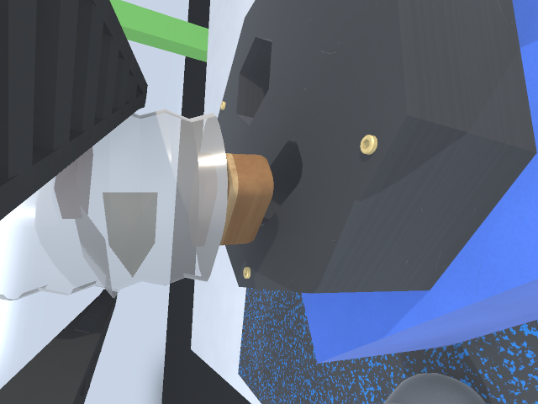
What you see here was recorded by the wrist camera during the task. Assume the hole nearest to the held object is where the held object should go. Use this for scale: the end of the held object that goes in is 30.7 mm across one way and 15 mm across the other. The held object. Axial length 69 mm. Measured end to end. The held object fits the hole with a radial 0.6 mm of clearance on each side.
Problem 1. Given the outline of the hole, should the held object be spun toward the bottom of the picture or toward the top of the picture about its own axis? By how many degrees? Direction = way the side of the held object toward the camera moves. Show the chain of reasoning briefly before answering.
Across its leading end, its midline runs from [252, 184] to [262, 220]
Matched to the hole, that would run from [252, 182] to [261, 221]
So it's rolled about 6° toward the top of the picture
=> down, 6°

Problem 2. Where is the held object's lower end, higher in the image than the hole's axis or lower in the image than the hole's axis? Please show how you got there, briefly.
Leading end at [257, 201], hole at [275, 184]
Gap along the axis ≈ 6.2 mm
Pushed straight in, it lands at [274, 203]
Its miss has a component of 18.6 px toward the bottom of the picture
Scale that way ≈ 3.17 px/mm
Offset = 18.6 / 3.17 = 5.9 mm
=> lower

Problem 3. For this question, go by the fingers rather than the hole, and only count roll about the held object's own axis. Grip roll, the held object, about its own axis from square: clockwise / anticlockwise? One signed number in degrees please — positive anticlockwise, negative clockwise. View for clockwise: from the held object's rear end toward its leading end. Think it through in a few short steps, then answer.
Across its leading end, its midline runs from [252, 184] to [262, 220]
Square in the fingers, that would run from [250, 191] to [264, 212]
So it's rolled about 24° clockwise
=> -24

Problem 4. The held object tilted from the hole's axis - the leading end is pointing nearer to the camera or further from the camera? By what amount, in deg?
nearer, 5°

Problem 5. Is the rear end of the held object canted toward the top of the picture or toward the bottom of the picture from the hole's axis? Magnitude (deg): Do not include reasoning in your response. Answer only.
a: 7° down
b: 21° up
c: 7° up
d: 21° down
a

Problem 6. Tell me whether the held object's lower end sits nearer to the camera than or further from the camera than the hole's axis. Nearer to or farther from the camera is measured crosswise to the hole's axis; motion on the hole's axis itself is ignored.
nearer

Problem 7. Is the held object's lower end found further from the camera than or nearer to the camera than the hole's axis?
nearer
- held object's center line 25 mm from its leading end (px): [172, 202]
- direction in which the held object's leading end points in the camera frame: [0.93, -0.01, 0.36]
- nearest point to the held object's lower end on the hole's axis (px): [257, 182]
